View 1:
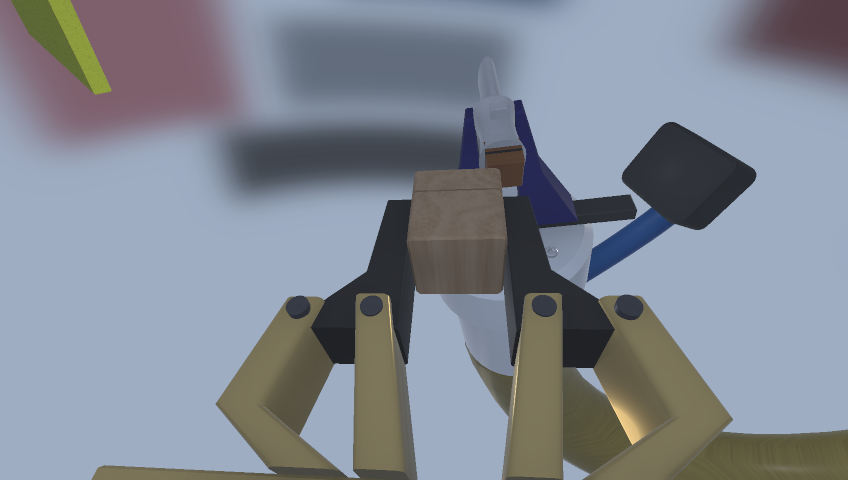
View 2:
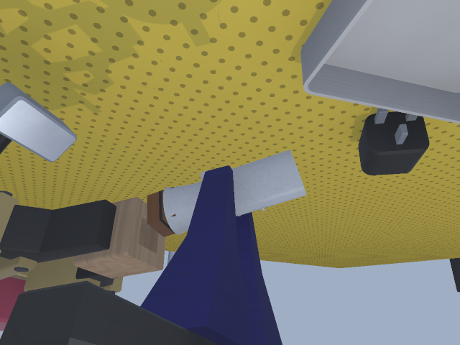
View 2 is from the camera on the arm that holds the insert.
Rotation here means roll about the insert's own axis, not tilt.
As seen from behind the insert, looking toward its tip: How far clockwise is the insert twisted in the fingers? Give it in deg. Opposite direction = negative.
-5
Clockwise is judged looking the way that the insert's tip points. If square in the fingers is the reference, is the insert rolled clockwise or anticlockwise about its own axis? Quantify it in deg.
5 degrees anticlockwise
